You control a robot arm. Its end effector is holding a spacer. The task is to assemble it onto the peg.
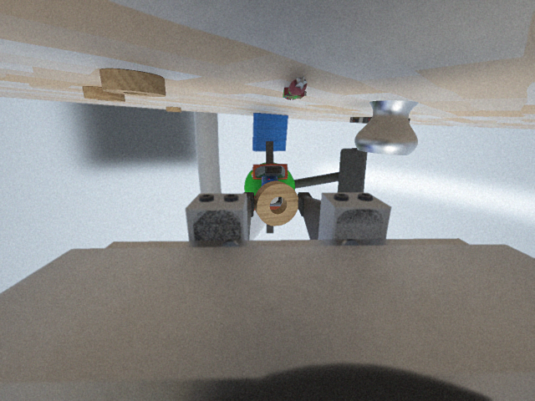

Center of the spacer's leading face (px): (274, 201)
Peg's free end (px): (271, 197)
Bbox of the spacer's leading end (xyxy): [253, 180, 293, 221]
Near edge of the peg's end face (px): (270, 190)
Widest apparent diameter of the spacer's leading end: 42 px
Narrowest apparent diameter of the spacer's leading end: 38 px
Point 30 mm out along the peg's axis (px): (273, 211)
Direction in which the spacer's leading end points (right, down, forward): [-0.29, -0.28, 0.91]
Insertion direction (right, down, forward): [-0.02, -0.30, 0.95]

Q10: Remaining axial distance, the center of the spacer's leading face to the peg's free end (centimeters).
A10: Hard to tell from this far: roughly 1.5 to 3.3 cm. A closer look would help.
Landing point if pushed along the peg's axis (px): (272, 190)

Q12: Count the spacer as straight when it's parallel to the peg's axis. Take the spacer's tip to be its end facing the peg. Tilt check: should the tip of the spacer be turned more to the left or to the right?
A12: right

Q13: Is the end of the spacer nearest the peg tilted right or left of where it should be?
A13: left

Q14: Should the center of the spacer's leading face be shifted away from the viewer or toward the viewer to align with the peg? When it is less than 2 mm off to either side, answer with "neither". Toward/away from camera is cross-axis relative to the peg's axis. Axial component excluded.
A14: Away

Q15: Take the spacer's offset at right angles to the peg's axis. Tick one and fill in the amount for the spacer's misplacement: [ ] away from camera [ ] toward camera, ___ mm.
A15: Toward camera, 5 mm
